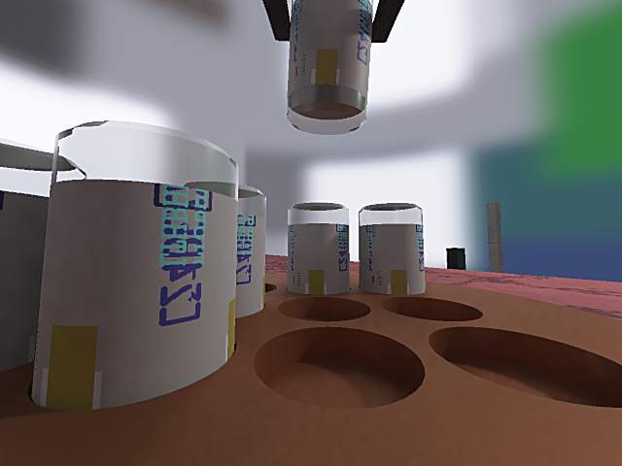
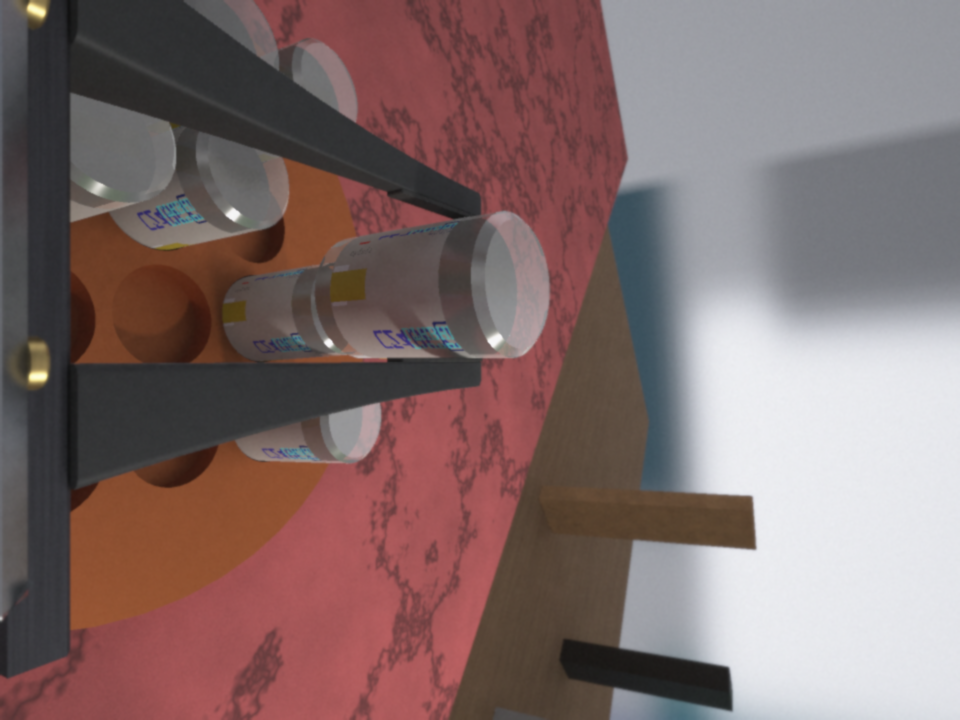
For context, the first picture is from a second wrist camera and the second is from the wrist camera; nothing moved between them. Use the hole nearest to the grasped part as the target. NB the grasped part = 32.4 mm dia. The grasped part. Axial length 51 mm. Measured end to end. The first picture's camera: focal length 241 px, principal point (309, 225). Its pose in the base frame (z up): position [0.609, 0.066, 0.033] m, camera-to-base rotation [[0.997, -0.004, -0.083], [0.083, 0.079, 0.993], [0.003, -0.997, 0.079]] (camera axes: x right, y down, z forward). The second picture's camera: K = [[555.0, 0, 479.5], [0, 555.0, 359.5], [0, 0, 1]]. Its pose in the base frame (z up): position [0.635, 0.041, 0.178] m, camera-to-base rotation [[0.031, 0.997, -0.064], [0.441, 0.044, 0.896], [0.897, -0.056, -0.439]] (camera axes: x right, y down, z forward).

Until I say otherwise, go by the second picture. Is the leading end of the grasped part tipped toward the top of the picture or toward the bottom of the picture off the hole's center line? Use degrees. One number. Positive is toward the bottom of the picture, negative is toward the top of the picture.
-2
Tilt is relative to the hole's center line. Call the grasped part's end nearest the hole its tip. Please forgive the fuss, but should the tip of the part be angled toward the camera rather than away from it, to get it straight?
Yes
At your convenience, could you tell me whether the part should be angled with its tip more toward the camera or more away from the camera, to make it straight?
Toward
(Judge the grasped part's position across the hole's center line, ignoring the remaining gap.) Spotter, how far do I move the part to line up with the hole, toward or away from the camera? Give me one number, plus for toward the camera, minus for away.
+5.5 mm
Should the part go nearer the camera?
Yes
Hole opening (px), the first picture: (323, 306)
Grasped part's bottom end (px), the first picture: (325, 124)
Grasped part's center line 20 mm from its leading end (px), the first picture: (328, 74)
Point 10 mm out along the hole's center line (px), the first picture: (323, 279)
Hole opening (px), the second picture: (165, 316)
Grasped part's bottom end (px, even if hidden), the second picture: (357, 298)
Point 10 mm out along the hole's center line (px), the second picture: (186, 314)
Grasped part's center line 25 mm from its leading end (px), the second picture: (428, 292)
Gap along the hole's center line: 72.2 mm
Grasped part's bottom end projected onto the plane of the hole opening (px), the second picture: (182, 321)
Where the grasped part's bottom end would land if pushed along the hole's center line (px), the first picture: (326, 303)
